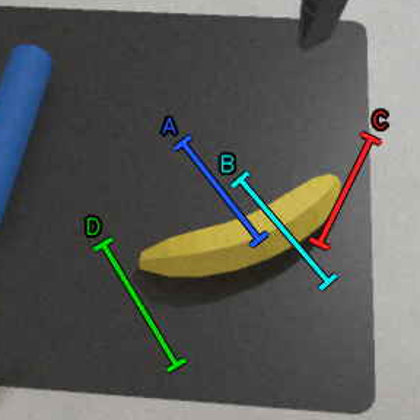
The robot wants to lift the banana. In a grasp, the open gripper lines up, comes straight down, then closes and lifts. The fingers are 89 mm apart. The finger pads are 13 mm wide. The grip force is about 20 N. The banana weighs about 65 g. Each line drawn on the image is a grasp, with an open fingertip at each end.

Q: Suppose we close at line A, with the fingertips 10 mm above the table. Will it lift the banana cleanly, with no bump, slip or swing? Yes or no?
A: No
